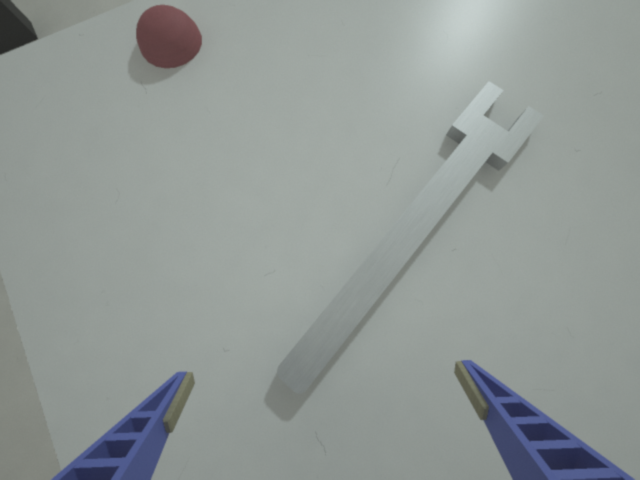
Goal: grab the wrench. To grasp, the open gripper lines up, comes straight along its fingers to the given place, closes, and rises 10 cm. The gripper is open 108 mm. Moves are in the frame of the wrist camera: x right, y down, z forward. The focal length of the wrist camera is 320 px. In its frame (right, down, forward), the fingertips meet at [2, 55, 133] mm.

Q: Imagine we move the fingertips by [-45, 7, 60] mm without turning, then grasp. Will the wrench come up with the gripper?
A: No

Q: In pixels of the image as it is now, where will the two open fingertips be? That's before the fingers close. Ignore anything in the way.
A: [158, 345] and [337, 338]

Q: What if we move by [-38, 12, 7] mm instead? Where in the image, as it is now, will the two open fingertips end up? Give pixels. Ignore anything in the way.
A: [113, 398] and [361, 388]

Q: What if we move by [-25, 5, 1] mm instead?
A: [134, 389] and [393, 378]

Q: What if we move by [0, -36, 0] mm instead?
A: [194, 289] and [454, 278]

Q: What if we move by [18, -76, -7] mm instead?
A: [231, 190] and [506, 179]

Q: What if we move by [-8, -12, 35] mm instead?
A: [204, 325] and [410, 317]

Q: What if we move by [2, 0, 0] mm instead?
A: [198, 376] and [458, 366]
